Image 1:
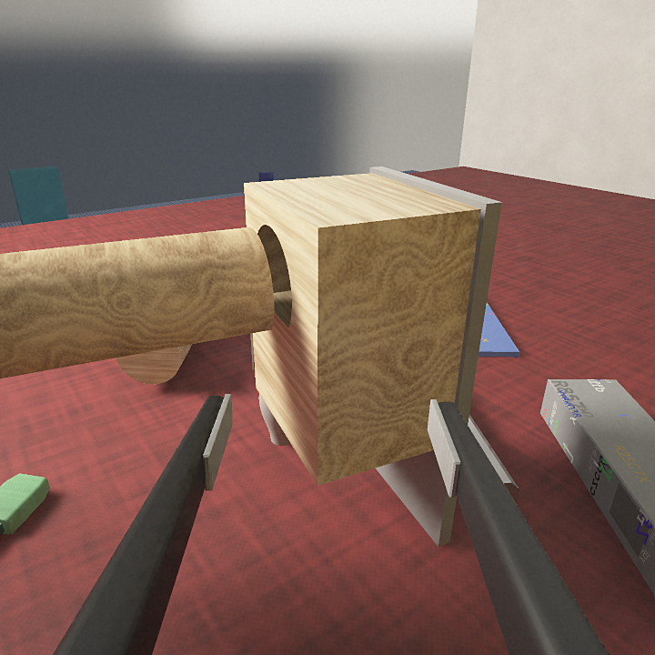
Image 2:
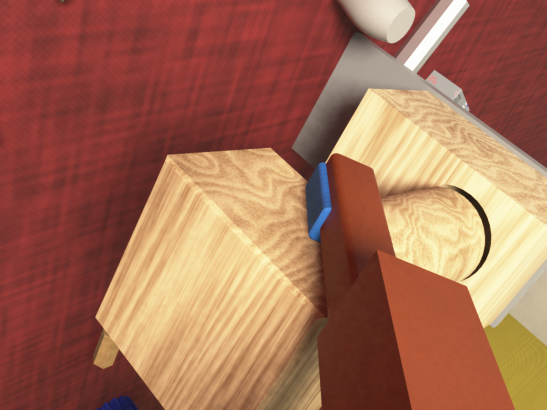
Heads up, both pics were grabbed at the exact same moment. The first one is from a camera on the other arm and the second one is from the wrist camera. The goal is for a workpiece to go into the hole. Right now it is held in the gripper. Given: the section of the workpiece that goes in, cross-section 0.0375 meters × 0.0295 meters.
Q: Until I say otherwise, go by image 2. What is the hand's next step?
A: It's lined up and straight, so push it straight in.
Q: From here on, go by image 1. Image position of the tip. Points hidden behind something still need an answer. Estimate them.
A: (256, 283)
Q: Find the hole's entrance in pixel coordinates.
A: (271, 281)
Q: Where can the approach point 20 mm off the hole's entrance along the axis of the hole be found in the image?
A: (214, 289)
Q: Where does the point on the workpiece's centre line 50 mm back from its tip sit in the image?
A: (98, 306)
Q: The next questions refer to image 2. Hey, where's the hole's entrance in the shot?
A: (442, 233)
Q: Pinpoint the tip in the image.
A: (435, 235)
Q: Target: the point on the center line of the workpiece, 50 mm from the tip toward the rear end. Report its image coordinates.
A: (366, 258)
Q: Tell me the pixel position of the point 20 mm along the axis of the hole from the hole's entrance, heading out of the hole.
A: (417, 241)
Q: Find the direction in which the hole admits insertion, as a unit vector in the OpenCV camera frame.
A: [0.63, -0.11, 0.77]
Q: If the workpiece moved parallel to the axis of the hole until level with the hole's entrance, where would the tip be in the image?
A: (442, 233)
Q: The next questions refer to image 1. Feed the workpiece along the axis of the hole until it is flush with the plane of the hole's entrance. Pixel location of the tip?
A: (271, 280)
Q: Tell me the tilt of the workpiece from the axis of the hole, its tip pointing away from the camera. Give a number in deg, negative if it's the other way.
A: 0
